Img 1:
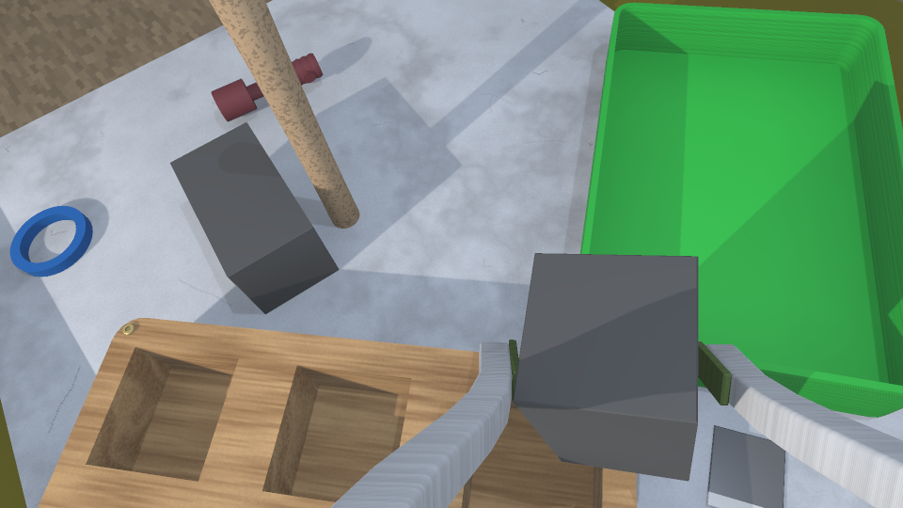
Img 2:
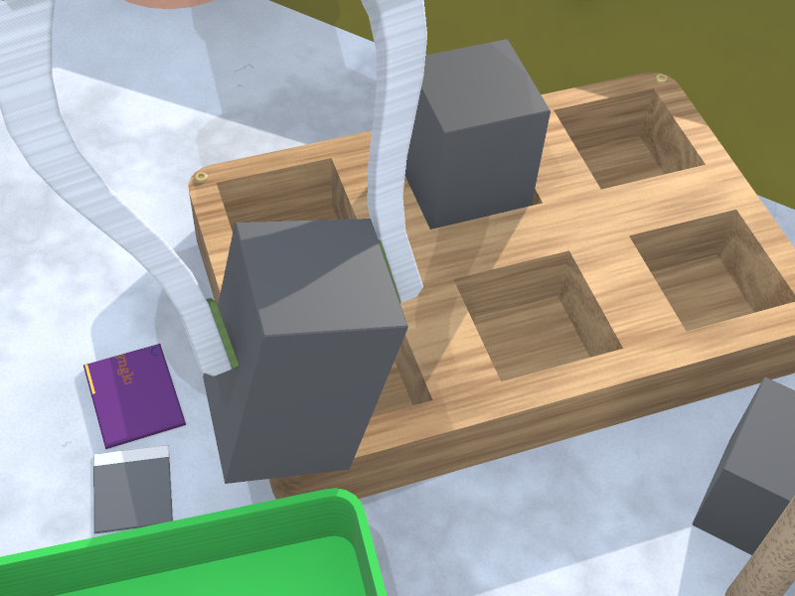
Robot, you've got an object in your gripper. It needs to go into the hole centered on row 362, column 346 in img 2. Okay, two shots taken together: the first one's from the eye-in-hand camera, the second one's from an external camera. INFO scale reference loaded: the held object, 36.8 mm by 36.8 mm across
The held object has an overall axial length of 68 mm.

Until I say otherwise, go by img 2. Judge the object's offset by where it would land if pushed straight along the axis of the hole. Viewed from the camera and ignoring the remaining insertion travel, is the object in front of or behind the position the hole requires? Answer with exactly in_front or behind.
in_front

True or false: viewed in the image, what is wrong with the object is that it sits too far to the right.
False

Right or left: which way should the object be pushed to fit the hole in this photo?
It should be pushed to the right.

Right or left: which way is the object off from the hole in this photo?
It's off to the left.

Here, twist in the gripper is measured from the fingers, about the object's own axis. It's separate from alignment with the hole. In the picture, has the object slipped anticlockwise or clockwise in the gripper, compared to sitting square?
clockwise

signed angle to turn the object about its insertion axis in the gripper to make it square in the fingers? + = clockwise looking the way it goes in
-10°

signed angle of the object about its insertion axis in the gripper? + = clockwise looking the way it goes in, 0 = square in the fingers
+10°

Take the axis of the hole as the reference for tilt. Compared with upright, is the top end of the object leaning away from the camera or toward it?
away

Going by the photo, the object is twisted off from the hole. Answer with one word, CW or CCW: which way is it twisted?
CW

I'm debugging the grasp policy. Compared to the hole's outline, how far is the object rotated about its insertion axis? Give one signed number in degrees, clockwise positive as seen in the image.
3°

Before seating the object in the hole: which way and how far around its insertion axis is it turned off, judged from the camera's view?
clockwise 3°

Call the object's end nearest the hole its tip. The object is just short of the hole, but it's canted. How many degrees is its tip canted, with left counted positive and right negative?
+12°
